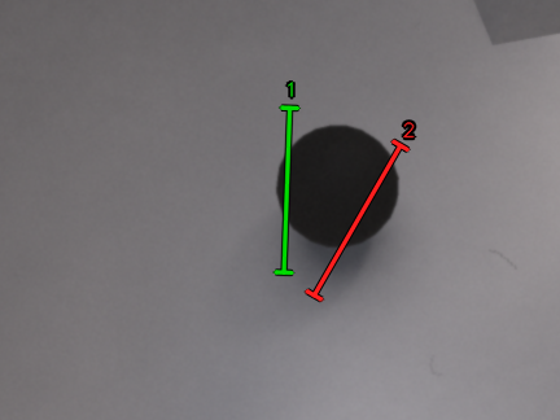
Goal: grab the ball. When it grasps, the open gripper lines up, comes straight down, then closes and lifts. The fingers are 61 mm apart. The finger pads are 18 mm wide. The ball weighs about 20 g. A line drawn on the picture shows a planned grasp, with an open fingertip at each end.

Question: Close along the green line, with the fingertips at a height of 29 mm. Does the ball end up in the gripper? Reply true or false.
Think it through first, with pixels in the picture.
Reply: Open fingertips: (289, 107) and (283, 272)
Way in: clear.
The fingers overlap it by 10 mm from their tips.
They meet a corner or a slope.
That's too steep for friction to hold.
Answer: false
